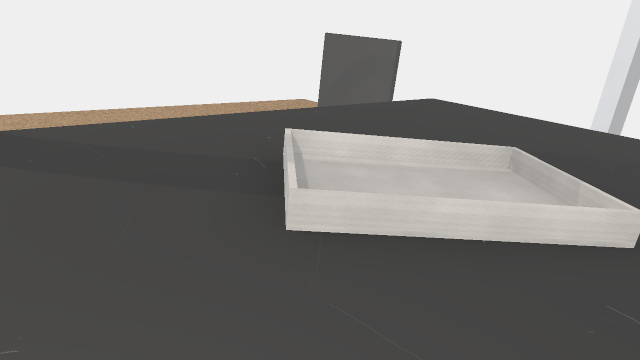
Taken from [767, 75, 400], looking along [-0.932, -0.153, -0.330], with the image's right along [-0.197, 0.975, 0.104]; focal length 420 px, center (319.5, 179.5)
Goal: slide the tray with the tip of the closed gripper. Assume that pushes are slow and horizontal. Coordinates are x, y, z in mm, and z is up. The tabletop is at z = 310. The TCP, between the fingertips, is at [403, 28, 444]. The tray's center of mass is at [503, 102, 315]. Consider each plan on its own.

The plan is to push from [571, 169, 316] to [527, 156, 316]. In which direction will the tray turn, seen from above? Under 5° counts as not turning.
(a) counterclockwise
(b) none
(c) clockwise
a

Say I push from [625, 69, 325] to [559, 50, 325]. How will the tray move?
It slides, and turns clockwise by about 15° (seen from above).

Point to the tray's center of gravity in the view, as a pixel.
[428, 185]
